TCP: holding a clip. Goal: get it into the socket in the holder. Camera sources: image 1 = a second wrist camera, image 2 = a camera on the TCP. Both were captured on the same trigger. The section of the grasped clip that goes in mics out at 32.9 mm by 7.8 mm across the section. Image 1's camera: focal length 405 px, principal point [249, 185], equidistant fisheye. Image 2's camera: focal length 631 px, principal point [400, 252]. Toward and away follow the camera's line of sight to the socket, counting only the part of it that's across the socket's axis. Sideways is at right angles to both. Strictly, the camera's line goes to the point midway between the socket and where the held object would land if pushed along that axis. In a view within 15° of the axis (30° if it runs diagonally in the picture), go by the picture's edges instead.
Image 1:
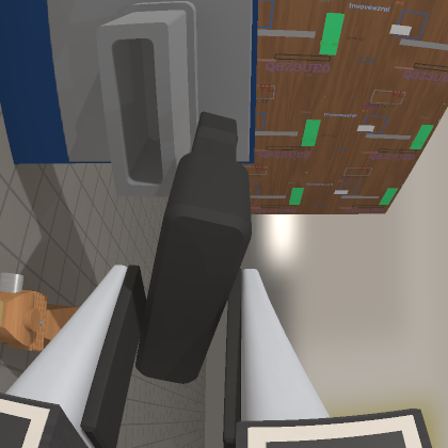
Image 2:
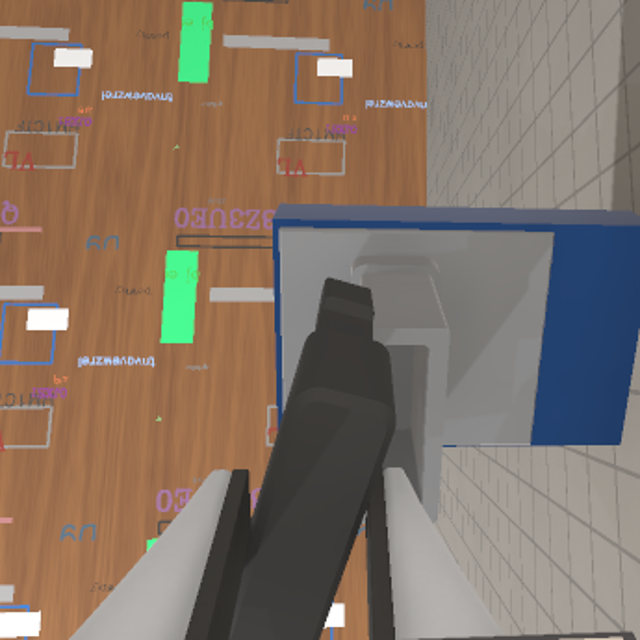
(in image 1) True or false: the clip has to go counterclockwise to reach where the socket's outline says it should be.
True.

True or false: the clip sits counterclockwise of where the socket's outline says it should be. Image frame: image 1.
False.

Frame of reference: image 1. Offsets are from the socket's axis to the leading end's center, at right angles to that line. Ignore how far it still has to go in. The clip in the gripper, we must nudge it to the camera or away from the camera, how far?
To the camera, 8 mm.

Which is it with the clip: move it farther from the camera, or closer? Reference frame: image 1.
Move it closer to the camera, 8 mm.

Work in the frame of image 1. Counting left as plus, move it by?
18 mm

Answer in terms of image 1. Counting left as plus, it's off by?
-18 mm

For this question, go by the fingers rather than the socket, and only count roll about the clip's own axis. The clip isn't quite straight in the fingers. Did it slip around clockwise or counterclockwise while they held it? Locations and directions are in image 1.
It slipped around clockwise, 16 degrees.

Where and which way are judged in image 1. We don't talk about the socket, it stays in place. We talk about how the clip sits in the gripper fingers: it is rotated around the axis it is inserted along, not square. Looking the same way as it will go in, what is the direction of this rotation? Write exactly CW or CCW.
CW

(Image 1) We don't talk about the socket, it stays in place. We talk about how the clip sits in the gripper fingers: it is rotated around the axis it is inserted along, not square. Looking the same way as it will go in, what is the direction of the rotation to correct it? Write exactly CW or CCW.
CCW
